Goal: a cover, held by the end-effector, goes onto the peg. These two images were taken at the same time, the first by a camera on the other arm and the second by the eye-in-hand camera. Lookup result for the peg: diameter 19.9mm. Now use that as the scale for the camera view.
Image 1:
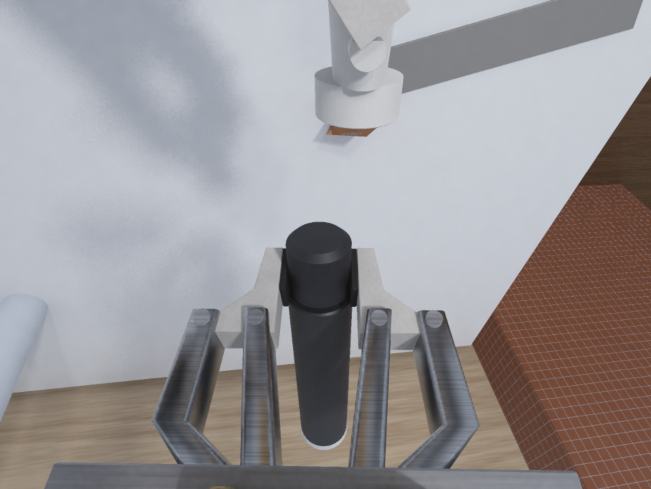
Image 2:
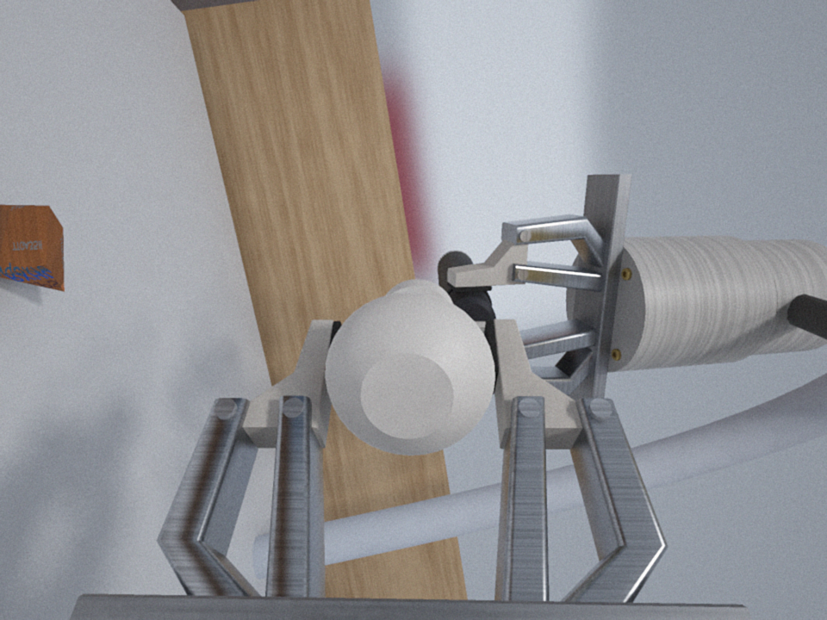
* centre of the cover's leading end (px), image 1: (356, 113)
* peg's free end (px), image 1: (318, 236)
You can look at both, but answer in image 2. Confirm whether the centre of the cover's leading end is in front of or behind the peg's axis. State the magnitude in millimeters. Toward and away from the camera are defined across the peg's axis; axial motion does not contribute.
in front, 13.7 mm
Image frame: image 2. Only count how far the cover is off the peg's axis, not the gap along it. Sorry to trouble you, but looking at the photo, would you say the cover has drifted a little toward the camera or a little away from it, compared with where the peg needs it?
toward
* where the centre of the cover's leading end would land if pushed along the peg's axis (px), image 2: (419, 294)
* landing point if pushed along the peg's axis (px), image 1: (353, 201)
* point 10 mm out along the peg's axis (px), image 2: (473, 331)
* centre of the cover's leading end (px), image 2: (417, 316)
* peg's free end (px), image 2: (470, 323)
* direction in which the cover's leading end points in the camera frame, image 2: [0.04, -0.26, 0.96]
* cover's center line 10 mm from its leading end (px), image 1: (358, 77)
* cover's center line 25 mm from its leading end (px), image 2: (414, 342)
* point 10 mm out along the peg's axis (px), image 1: (317, 208)
